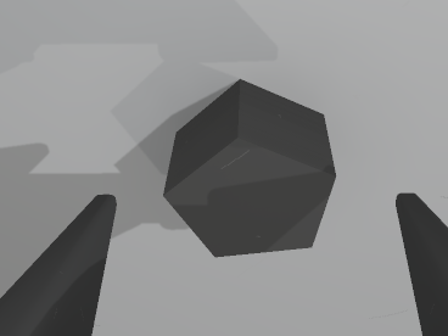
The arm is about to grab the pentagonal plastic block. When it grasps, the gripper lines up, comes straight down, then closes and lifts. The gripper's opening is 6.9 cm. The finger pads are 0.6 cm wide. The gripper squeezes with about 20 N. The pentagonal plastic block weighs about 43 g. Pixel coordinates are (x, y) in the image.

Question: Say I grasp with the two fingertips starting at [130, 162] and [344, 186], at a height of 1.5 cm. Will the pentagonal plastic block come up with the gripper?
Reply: Yes.
